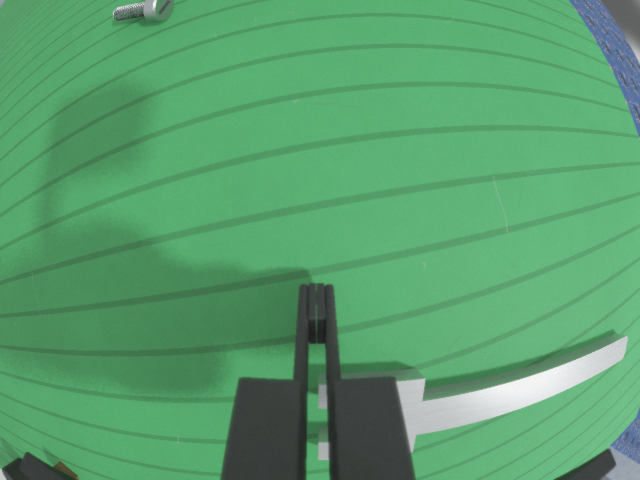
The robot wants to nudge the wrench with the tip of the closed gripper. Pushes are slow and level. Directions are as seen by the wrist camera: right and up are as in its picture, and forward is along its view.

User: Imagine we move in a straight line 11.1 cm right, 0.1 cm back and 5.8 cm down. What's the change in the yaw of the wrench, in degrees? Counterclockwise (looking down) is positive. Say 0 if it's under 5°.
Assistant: 0
